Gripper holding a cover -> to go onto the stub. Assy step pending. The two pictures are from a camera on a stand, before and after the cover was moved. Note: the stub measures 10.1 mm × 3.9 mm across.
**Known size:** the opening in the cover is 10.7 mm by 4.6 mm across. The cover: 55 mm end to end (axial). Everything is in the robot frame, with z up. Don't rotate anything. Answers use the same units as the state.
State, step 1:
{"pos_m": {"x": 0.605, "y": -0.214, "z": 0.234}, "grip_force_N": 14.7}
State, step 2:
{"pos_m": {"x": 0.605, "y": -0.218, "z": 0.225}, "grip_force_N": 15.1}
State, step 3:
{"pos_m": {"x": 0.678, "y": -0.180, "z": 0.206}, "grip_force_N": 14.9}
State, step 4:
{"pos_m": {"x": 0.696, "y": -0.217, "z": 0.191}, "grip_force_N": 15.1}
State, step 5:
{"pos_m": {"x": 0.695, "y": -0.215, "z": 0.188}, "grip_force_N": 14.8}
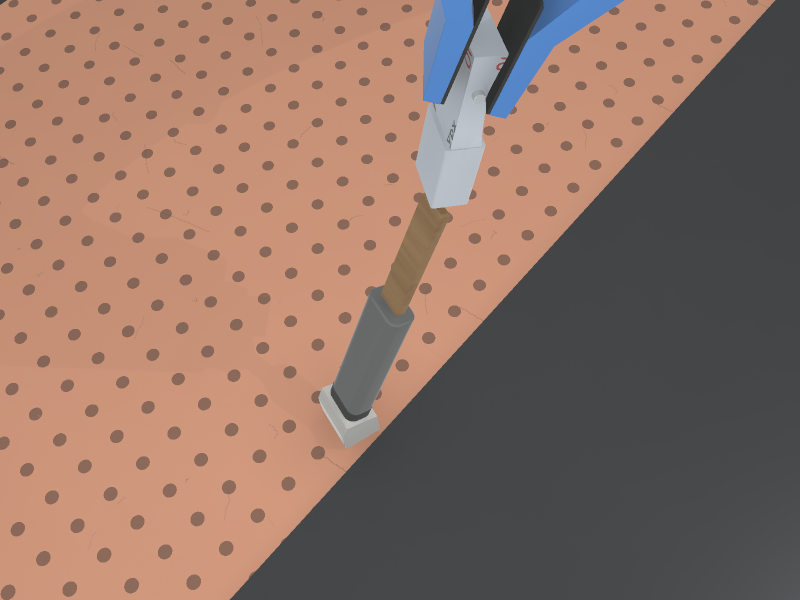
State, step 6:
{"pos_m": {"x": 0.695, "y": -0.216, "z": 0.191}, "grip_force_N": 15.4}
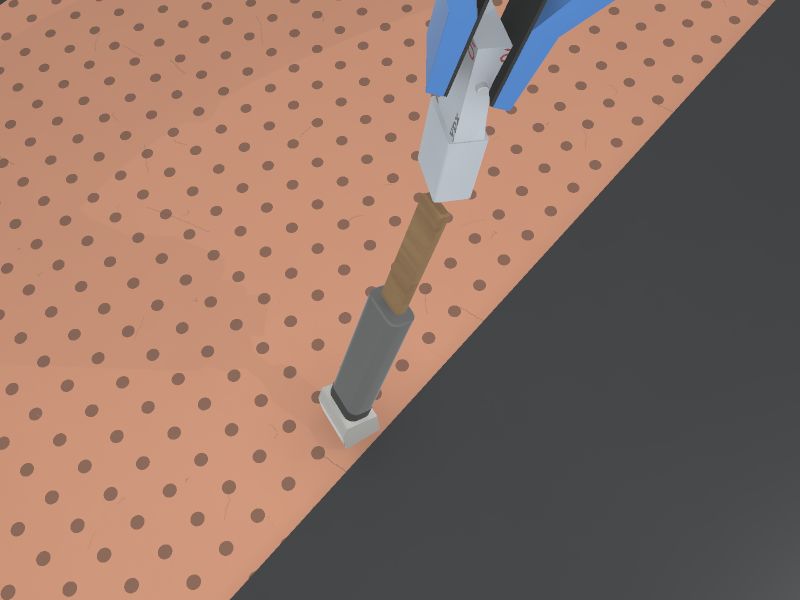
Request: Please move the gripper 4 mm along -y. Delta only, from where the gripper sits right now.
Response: {"x": 0.000, "y": -0.004, "z": 0.000}
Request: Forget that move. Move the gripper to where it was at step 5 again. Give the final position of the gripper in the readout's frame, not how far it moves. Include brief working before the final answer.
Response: Now at {"x": 0.695, "y": -0.216, "z": 0.191}
Move by {"x": 0.000, "y": 0.001, "z": -0.003}
x: 0.695 + 0.000 = 0.695
y: -0.216 + 0.001 = -0.215
z: 0.191 - 0.003 = 0.188
=> {"x": 0.695, "y": -0.215, "z": 0.188}
